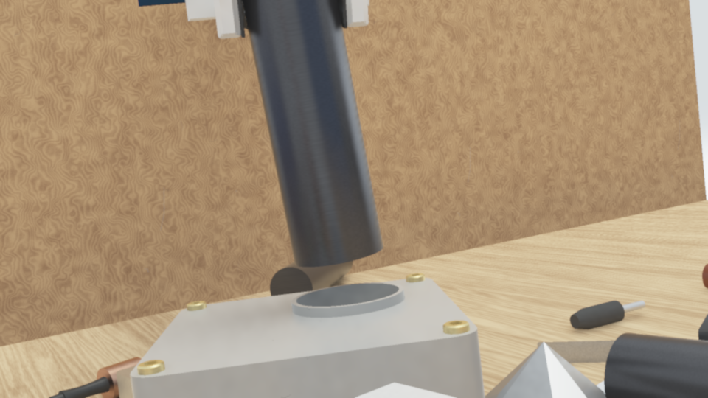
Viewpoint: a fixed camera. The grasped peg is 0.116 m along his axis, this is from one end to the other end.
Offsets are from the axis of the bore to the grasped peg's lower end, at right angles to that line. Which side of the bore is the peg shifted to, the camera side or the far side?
The far side, 12 mm.

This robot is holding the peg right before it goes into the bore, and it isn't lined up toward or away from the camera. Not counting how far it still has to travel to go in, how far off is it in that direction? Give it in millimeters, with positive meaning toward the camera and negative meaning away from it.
-12 mm

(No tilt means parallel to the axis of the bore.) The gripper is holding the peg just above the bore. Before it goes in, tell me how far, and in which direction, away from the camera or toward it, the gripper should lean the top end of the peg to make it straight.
3 degrees, away from the camera

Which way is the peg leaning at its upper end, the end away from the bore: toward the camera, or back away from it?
Toward the camera

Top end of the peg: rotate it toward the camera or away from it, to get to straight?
Away

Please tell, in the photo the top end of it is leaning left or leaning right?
left

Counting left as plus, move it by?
-1 mm
